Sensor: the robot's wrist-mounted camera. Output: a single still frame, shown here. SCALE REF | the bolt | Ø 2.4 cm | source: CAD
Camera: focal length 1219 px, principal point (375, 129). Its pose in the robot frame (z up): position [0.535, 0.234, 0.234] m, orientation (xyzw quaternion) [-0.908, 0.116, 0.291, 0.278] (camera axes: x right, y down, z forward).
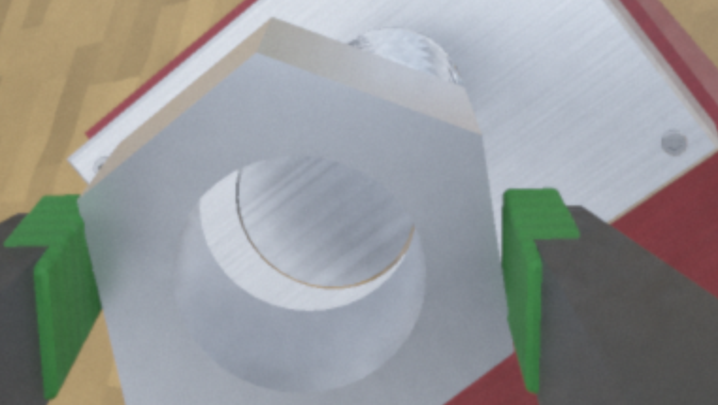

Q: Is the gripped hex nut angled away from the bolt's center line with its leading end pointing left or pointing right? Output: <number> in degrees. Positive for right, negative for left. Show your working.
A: Leading end at (308, 209)
20 mm back along its center line: (299, 275)
If it were straight, that would be at (263, 277)
The difference has a component of 35.9 px right
At about 10.15 px/mm, that's 35.9 / 10.15 = 3.5 mm
Its rear end leans asin(3.5 / 20) = 10° that way, so its leading end points left
=> -10
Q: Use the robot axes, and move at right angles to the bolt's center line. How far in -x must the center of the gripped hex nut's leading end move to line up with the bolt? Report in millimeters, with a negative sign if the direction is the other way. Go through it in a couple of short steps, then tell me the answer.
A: Move right ≈ -0.5 mm, along [0.85, -0.18, -0.49]
Move down in the image ≈ 3.1 mm, along [-0.48, -0.64, -0.60]
x: -0.5 × 0.85 + 3.1 × -0.48 = -1.9 mm
=> 1.9
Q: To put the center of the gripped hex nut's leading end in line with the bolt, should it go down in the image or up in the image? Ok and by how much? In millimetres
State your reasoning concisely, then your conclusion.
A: Leading end at (308, 209), bolt at (325, 203)
Gap along the axis ≈ 11.4 mm
Pushed straight on, it lands at (329, 179)
Its miss has a component of 24.4 px up in the image
Scale that way ≈ 7.84 px/mm
Offset = 24.4 / 7.84 = 3.1 mm
=> 3.1 mm down
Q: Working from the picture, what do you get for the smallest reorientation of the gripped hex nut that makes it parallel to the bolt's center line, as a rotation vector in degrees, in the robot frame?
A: [-4, -7, -7]
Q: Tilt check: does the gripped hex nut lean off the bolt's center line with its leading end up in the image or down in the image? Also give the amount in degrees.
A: 1° down
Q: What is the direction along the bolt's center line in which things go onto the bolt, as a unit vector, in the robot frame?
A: [-0.21, 0.75, -0.63]
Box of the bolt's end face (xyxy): [239, 117, 413, 286]
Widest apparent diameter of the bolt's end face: 178 px
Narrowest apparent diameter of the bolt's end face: 165 px
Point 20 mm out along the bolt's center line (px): (286, 263)
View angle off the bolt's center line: 22°
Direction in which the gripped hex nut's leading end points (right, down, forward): [-0.01, -0.25, 0.97]
